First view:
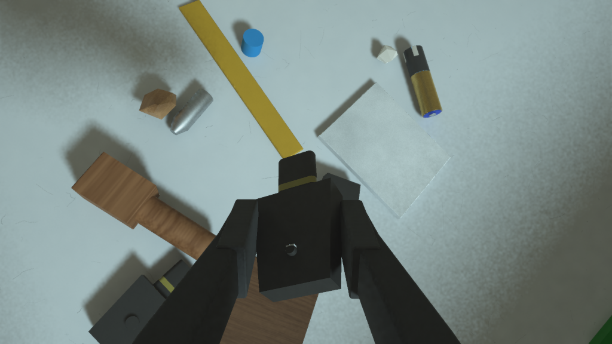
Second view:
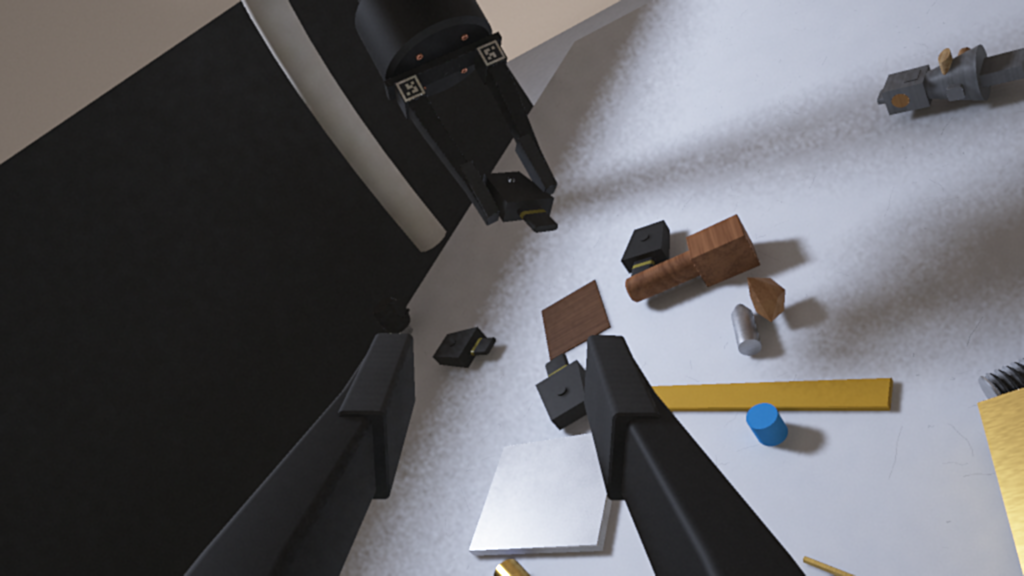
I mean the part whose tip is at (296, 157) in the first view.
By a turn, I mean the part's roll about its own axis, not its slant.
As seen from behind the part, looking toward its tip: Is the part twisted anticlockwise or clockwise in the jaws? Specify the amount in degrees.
anticlockwise, 25 degrees
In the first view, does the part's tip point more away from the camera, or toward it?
away
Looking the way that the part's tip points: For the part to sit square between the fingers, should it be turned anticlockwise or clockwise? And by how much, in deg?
clockwise, 25 degrees
